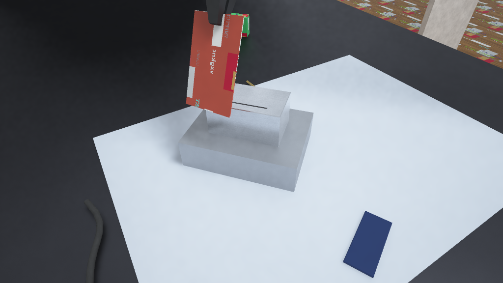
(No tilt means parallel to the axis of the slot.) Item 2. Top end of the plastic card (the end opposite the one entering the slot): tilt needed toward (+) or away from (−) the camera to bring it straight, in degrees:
21.8°
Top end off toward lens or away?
away
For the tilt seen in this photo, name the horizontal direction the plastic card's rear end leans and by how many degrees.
Right, 12.2°
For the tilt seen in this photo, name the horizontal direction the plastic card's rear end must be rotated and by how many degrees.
Left, 12.2°
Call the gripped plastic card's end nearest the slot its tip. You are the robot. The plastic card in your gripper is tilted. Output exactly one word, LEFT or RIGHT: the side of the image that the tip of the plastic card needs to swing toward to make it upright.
RIGHT
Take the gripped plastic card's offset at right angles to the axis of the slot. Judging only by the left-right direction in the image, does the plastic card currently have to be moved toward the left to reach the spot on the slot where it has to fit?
No
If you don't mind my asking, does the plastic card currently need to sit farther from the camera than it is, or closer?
farther
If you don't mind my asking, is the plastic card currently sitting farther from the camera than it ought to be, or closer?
closer
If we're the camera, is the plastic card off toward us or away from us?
toward us
